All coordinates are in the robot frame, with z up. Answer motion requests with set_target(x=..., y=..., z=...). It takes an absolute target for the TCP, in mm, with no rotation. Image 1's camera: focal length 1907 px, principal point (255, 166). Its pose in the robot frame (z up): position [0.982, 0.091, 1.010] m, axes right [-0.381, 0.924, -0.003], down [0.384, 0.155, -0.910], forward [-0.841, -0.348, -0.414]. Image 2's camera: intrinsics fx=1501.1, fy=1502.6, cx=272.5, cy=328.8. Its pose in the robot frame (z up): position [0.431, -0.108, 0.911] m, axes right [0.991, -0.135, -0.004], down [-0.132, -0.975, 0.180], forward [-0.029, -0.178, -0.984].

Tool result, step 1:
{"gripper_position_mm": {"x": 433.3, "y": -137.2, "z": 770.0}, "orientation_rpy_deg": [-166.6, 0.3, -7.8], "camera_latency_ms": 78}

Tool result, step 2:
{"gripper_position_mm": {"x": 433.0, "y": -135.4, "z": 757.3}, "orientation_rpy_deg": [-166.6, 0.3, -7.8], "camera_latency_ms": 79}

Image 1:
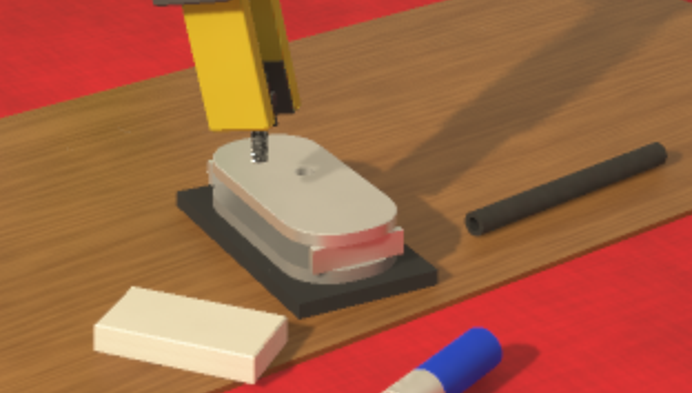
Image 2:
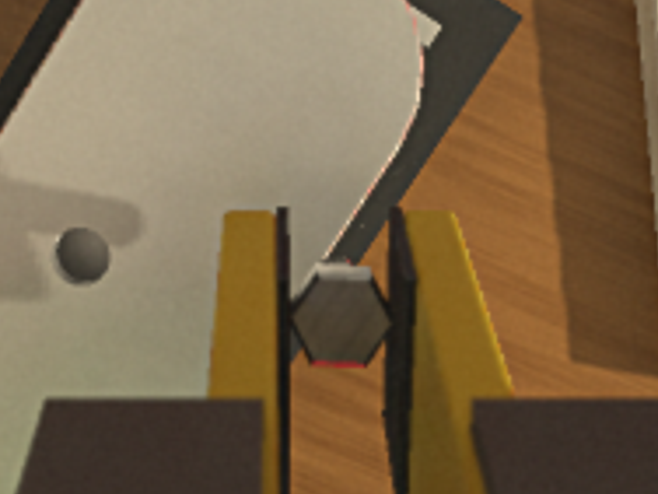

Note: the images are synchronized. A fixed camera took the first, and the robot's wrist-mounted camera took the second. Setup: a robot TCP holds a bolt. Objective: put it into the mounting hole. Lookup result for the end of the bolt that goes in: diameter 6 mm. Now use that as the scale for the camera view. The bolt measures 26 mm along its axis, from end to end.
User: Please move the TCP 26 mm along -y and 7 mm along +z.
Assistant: set_target(x=433.0, y=-161.4, z=764.3)
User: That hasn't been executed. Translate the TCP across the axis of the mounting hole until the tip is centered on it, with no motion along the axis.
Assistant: set_target(x=402.5, y=-130.6, z=757.3)
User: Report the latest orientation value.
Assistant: [-166.6, 0.3, -7.8]
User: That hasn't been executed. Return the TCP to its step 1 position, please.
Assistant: set_target(x=433.3, y=-137.2, z=770.0)
